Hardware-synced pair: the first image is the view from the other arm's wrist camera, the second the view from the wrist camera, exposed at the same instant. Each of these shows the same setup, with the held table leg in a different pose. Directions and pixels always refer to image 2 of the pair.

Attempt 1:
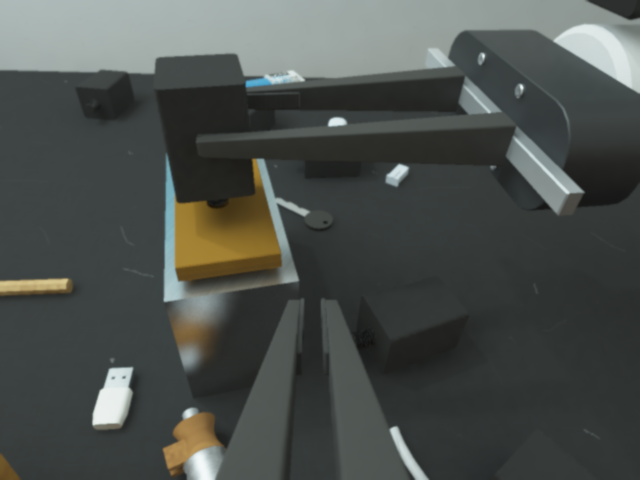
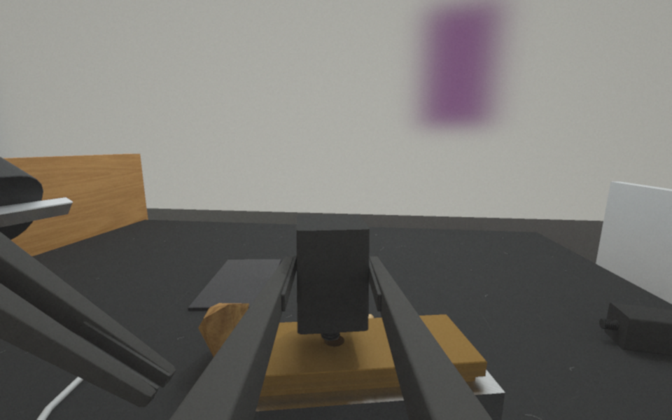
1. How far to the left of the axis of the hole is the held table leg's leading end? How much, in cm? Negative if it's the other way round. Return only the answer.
0.19
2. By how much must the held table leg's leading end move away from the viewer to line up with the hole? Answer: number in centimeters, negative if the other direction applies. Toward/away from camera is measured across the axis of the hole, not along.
0.01
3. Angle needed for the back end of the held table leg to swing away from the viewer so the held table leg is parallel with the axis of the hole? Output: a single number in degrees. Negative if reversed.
0.0
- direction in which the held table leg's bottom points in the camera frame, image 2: [0.00, 0.98, 0.21]

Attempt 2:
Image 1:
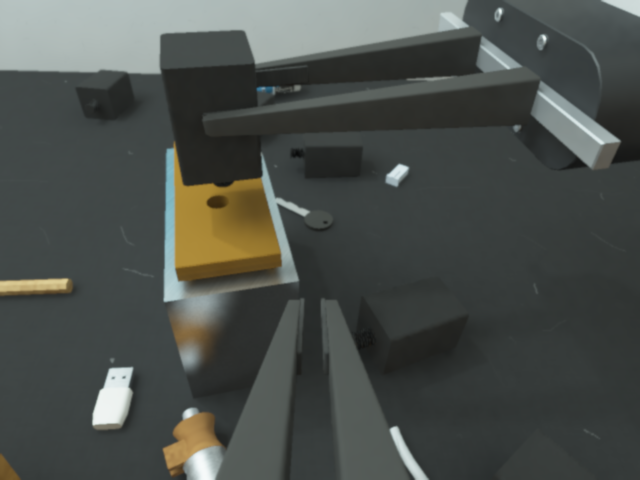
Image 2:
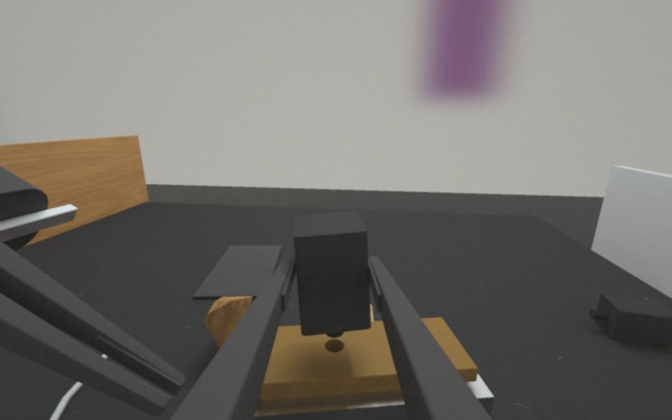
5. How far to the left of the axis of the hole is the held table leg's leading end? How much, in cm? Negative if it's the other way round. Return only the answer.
-0.01
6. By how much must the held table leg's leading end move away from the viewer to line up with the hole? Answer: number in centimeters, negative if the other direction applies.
0.37
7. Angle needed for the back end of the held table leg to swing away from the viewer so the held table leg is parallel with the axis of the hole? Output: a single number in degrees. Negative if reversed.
0.1
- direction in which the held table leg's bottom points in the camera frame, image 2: [0.05, 0.96, 0.28]

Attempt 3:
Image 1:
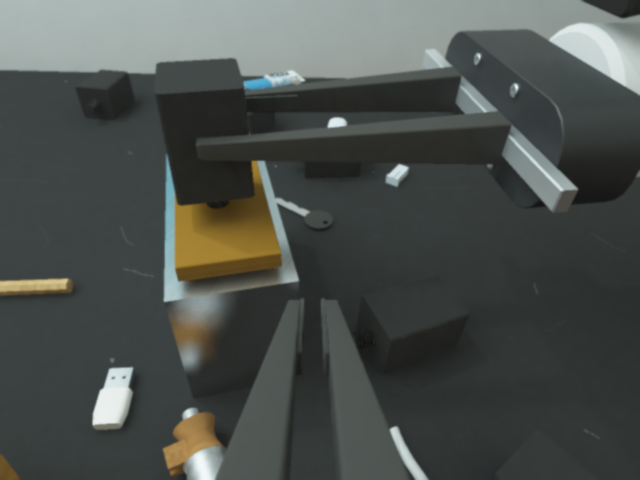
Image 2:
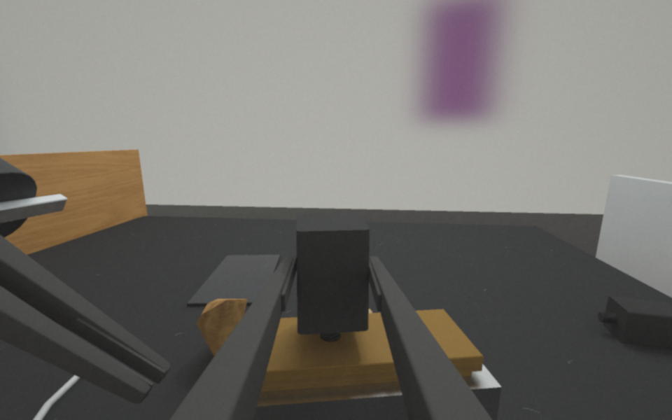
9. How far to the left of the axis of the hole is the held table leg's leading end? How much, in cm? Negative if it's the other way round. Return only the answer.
0.00
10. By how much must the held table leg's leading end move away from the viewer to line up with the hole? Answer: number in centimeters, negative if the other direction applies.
-0.02
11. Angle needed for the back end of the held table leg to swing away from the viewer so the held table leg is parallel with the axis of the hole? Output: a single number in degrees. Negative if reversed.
-0.3
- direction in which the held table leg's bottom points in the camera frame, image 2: [0.00, 0.98, 0.21]

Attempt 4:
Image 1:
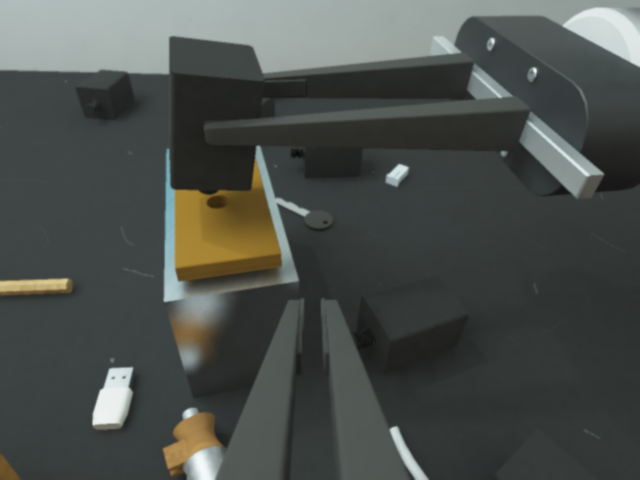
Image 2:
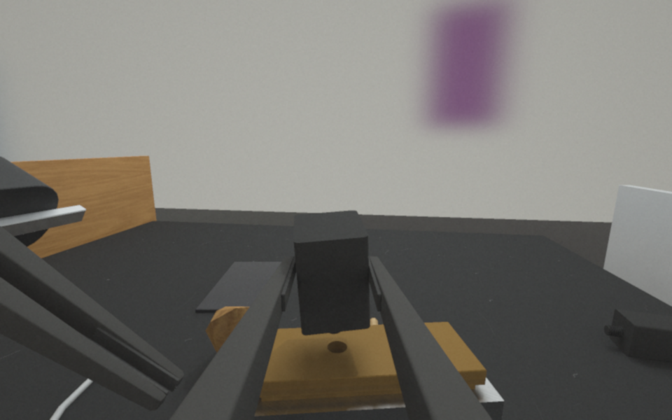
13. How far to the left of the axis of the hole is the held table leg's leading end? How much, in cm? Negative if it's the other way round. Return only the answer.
0.17
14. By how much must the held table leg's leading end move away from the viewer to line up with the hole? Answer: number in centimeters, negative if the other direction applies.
-0.33
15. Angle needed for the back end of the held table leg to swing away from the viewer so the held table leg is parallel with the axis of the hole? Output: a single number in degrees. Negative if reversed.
9.9
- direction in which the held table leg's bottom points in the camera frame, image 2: [0.05, 0.93, 0.37]

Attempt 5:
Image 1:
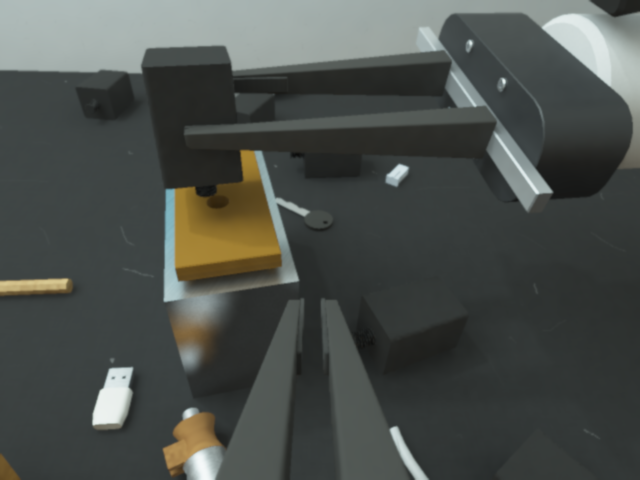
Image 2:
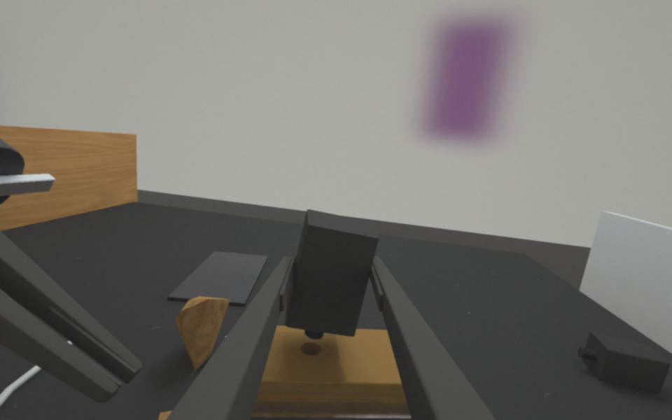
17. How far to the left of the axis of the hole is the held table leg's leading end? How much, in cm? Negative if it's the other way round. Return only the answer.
-0.05
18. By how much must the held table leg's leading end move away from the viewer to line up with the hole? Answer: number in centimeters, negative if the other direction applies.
-0.45
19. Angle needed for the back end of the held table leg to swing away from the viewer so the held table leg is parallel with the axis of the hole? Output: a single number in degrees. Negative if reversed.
-0.1
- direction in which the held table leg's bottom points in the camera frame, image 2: [-0.22, 0.95, 0.20]
